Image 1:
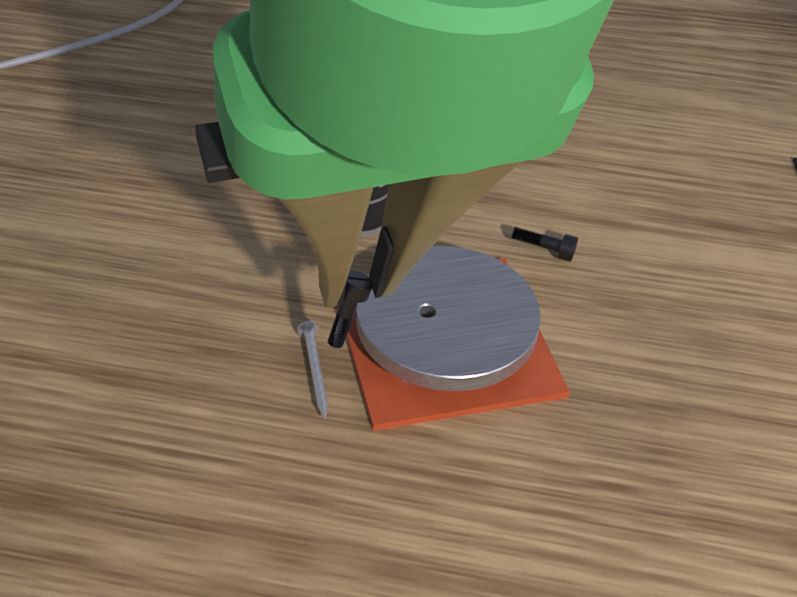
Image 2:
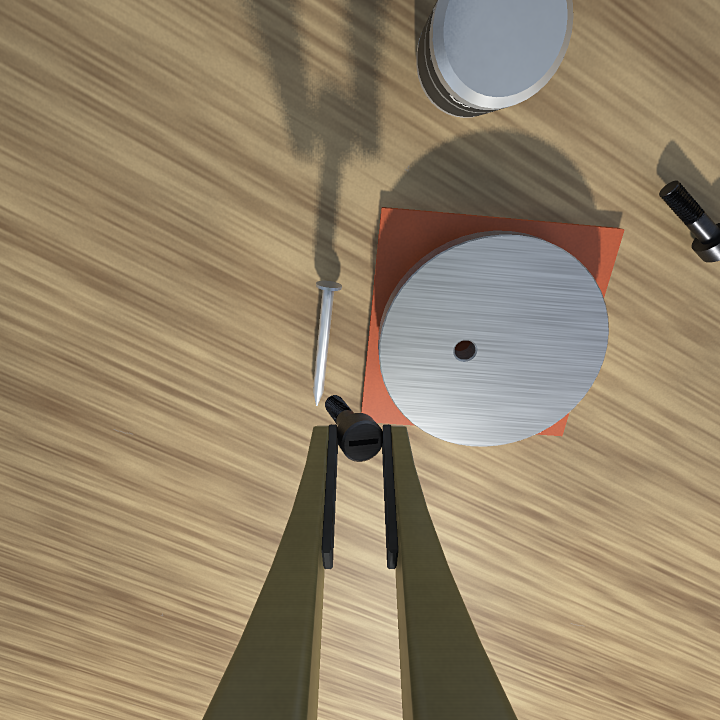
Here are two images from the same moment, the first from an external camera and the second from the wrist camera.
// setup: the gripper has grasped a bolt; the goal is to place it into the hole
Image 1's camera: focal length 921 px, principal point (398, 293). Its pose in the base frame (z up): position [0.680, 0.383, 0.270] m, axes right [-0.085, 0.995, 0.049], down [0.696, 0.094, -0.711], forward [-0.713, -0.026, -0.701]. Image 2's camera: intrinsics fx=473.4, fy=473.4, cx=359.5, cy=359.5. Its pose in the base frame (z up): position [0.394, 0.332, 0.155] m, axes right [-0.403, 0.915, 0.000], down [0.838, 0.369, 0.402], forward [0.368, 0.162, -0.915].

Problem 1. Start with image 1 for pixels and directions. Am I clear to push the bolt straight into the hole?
Not yet. Swing the bolt's tail end 15° left and 14° toward the camera, pivoting on its tip. Shift the bolt 33.3 mm right and 27.3 mm away from the camera. Then slide it straight in.
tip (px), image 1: (335, 343)
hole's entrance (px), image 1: (427, 310)
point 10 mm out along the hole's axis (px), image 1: (429, 292)
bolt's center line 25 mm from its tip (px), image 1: (355, 285)
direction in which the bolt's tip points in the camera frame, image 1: [-0.31, 0.81, 0.49]
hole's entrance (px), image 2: (465, 350)
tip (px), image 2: (333, 403)
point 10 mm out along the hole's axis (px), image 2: (472, 363)
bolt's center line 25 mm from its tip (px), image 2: (360, 437)
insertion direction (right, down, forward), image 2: [0.00, -0.40, 0.92]
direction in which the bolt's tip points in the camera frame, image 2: [-0.32, -0.26, 0.91]
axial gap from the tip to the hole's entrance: 8.7 mm
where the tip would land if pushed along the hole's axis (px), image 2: (335, 390)
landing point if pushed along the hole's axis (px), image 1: (335, 359)
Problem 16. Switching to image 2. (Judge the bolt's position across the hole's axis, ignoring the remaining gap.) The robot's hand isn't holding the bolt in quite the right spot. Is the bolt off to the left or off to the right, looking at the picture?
It's off to the left.
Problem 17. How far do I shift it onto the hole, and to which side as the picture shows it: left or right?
42.6 mm to the right
